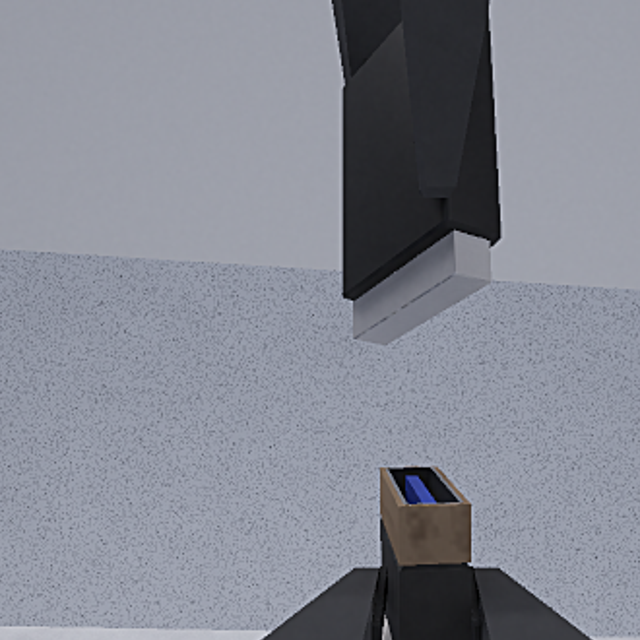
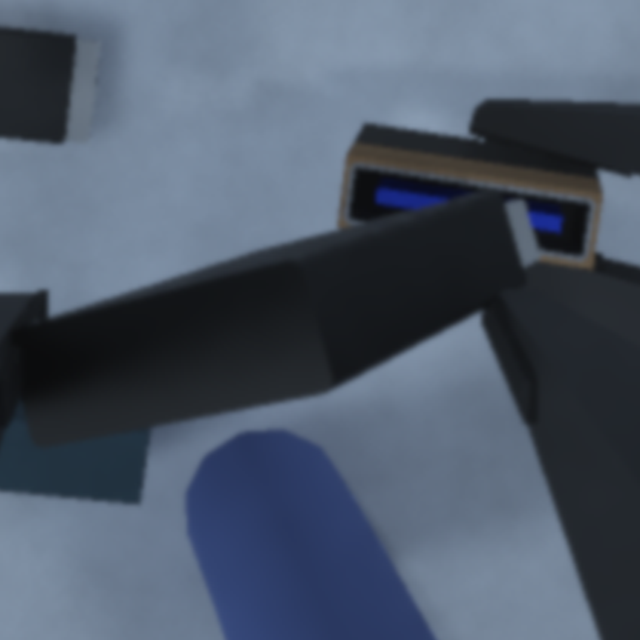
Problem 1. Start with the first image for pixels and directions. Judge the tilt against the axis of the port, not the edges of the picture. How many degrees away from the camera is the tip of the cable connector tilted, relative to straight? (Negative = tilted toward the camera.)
-22°
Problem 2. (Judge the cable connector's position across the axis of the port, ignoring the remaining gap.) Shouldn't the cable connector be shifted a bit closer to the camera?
Yes
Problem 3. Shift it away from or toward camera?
Toward
